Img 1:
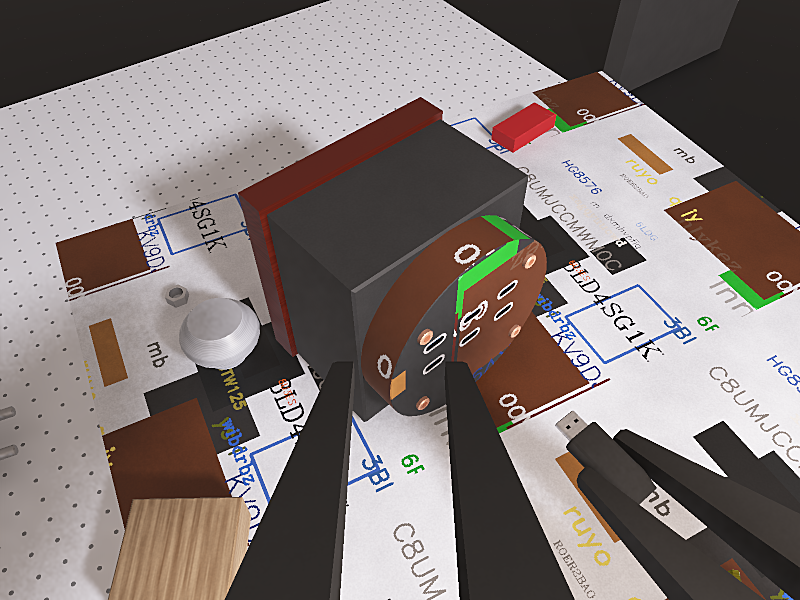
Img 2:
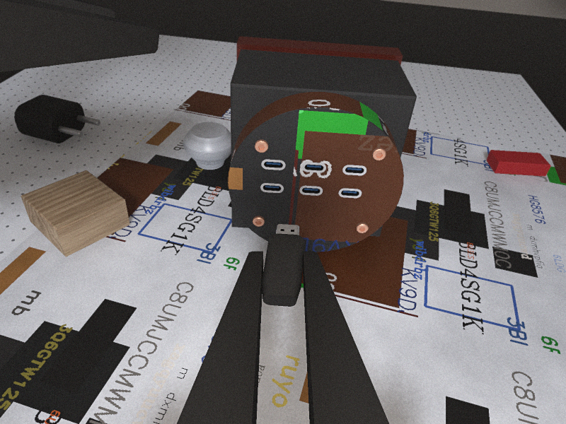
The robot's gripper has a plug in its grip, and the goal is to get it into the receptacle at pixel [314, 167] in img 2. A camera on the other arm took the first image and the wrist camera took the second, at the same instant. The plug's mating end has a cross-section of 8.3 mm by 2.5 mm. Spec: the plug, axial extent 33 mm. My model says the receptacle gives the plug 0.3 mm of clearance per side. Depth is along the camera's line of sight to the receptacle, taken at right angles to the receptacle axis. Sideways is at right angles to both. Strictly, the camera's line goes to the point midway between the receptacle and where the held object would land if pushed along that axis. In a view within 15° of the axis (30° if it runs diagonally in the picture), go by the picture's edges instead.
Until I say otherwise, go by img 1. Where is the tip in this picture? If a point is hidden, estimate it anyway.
[563, 417]
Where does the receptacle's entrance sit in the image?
[472, 315]
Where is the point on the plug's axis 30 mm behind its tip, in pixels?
[636, 491]
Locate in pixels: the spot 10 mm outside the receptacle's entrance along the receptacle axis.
[491, 331]
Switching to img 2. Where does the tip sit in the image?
[288, 226]
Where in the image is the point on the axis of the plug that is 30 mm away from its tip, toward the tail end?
[280, 292]
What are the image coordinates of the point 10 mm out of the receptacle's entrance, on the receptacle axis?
[314, 179]
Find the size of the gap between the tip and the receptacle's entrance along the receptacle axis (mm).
52.0 mm
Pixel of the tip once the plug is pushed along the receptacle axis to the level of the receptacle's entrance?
[289, 154]
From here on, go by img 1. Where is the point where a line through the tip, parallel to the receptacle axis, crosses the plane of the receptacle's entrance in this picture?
[450, 322]
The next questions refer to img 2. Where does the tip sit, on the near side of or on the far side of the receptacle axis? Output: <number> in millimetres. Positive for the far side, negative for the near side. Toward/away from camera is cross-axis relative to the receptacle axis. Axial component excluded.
-7.6
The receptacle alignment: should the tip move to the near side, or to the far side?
far side
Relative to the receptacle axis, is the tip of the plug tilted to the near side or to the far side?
near side
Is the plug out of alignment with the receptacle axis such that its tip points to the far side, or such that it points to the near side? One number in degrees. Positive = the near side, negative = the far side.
+4
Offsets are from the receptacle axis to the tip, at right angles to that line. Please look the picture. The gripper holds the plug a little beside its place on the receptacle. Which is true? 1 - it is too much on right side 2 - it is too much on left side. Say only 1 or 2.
2
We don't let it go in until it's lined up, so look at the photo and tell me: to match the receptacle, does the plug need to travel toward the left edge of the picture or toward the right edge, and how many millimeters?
Toward the right edge, 11.1 mm
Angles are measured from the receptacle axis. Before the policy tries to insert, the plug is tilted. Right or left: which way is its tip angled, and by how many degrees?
Right, 4 degrees
